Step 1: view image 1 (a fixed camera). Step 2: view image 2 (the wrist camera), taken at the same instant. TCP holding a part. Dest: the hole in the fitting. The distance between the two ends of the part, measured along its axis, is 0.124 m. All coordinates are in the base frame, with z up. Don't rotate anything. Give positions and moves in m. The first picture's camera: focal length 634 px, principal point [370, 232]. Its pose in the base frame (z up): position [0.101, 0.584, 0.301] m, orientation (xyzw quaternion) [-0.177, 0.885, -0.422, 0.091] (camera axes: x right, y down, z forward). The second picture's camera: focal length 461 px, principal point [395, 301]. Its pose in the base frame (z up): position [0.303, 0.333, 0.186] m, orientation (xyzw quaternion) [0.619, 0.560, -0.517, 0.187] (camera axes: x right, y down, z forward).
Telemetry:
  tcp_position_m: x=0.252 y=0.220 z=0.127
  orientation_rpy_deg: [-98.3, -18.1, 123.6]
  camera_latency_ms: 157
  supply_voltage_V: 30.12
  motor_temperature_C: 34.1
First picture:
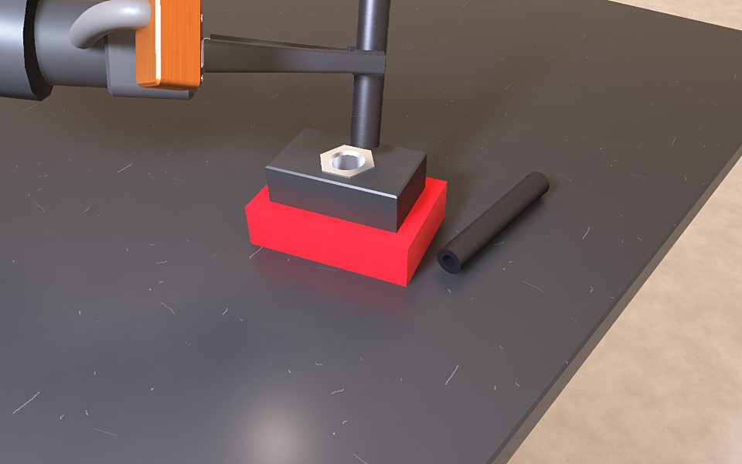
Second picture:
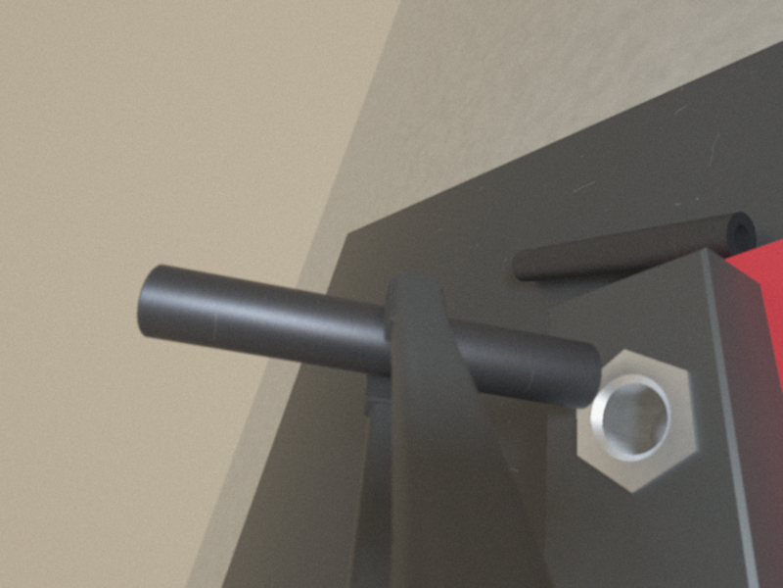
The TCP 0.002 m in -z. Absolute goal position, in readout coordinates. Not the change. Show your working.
Now at x=0.252 y=0.220 z=0.127
Move by x=0.000 y=0.000 z=-0.002
x: 0.252 + 0.000 = 0.252
y: 0.220 + 0.000 = 0.220
z: 0.127 - 0.002 = 0.125
So: x=0.252 y=0.220 z=0.125
